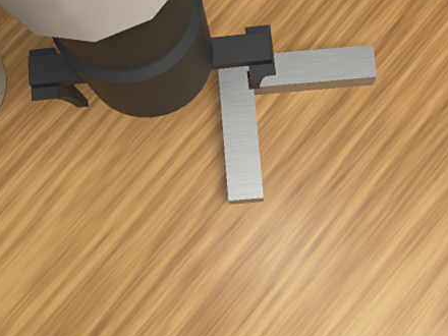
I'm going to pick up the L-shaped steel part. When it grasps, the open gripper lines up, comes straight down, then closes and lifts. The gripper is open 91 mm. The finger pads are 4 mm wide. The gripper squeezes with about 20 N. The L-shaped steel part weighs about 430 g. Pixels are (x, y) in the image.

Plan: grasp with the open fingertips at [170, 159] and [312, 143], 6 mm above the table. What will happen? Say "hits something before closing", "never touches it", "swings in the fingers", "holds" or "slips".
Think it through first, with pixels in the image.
Way in: clear.
The fingers overlap it by 9 mm from their tips.
Width at the pads: 21 mm
Once gripped, the pads press on it head-on.
Weight: about 430 g
Center of mass: [274, 102], 39 mm horizontally from the middle of where it's gripped
The pads can hold that.
Answer: holds
